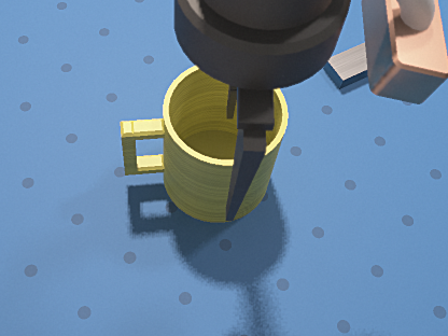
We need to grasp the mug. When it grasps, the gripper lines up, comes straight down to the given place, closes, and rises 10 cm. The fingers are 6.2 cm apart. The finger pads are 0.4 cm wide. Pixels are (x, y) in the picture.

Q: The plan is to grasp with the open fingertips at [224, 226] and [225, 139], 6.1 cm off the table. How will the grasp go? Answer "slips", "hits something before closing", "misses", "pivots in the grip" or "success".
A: success
